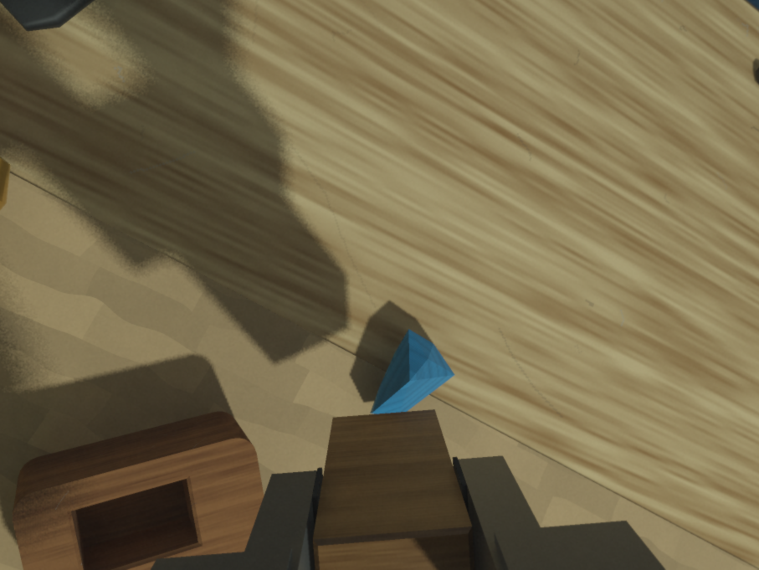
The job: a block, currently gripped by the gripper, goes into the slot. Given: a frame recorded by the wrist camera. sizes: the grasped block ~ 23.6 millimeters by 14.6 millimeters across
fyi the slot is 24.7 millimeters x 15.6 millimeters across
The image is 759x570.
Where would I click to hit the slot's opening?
[136, 528]
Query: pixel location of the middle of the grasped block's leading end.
[386, 443]
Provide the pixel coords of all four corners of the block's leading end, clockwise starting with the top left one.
[336, 419], [431, 411], [435, 467], [340, 474]
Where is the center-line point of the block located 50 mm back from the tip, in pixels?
[392, 532]
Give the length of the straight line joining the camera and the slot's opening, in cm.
19.6 cm
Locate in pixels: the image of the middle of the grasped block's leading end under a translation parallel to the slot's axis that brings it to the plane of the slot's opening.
[369, 429]
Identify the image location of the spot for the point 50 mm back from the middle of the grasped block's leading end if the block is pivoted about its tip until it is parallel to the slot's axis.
[491, 532]
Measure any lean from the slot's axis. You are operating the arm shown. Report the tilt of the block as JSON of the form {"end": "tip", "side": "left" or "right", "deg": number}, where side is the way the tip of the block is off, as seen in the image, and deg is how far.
{"end": "tip", "side": "right", "deg": 20.4}
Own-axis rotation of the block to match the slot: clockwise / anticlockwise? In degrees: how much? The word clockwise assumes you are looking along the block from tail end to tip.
Anticlockwise, 4.8 deg
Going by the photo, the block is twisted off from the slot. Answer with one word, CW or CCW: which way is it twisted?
CW
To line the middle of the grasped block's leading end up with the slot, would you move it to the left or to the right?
Left
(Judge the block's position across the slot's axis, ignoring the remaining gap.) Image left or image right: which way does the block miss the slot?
Image right
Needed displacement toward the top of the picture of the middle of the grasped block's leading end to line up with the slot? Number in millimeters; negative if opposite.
-15.8
